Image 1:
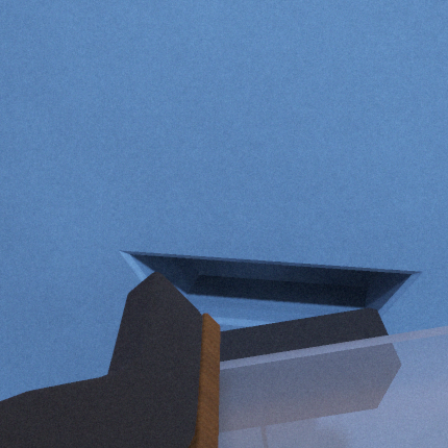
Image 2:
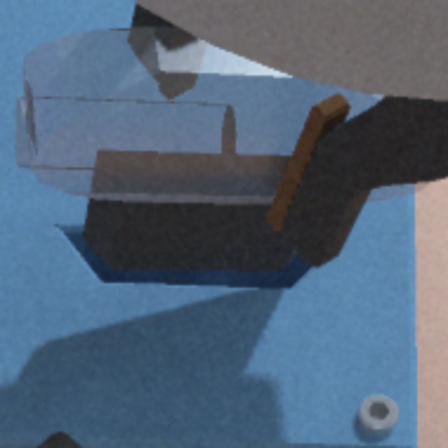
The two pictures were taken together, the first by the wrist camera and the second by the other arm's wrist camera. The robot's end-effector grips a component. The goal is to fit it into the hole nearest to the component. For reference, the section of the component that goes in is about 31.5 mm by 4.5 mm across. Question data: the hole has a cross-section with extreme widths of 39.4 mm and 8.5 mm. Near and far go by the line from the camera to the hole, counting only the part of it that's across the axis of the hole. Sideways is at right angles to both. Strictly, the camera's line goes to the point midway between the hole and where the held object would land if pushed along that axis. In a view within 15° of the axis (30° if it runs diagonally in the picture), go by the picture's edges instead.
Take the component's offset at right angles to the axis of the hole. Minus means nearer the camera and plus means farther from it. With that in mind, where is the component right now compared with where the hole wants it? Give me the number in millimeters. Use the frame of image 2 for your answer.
-4.1 mm
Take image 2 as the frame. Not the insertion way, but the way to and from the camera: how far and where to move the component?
4.1 mm farther from the camera
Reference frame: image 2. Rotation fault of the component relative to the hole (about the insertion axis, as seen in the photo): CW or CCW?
CCW
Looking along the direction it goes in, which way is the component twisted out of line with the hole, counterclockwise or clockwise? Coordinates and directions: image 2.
It's twisted 10° counterclockwise out of line.
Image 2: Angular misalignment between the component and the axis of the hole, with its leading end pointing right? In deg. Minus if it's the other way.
-11
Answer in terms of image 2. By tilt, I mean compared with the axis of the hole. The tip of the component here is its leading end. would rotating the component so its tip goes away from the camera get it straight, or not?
yes
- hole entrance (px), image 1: (265, 294)
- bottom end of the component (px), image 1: (259, 341)
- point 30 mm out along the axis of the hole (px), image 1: (218, 403)
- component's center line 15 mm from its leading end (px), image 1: (261, 389)
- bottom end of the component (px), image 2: (197, 257)
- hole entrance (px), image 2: (197, 258)
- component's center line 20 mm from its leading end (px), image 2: (222, 163)
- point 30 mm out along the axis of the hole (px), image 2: (191, 123)
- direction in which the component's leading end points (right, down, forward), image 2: [-0.25, 0.57, 0.79]
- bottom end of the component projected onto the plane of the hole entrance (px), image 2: (198, 282)
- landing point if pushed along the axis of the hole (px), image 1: (267, 322)
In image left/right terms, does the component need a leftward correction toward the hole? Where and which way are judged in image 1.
Yes
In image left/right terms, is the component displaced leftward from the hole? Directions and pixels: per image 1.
No
